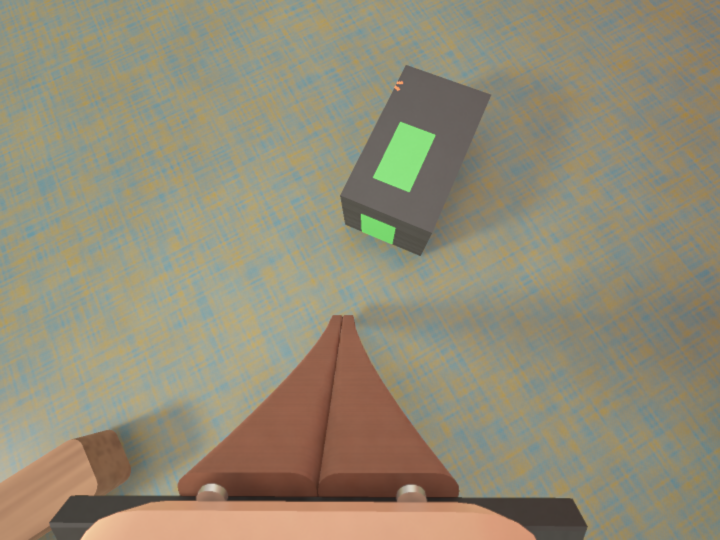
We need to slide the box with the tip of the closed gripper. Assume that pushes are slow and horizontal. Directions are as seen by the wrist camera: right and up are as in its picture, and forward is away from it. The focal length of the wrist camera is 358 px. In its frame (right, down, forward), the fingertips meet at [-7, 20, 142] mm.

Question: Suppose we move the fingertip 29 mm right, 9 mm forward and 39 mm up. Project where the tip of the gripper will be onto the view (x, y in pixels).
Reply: [414, 225]

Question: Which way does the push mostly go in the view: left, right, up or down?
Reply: up

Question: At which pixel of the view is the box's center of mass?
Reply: [413, 163]

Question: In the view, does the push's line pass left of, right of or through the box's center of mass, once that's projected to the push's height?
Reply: Right of it

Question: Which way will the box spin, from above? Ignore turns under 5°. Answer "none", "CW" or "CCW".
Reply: CCW

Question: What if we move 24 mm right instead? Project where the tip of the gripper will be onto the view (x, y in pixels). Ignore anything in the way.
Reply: [404, 321]

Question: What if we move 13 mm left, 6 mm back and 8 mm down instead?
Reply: [307, 345]

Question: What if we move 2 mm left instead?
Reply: [338, 321]

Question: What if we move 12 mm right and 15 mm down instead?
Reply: [373, 360]

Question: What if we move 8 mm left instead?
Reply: [321, 321]

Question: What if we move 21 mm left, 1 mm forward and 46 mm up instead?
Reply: [291, 205]

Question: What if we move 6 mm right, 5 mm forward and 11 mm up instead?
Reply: [357, 293]
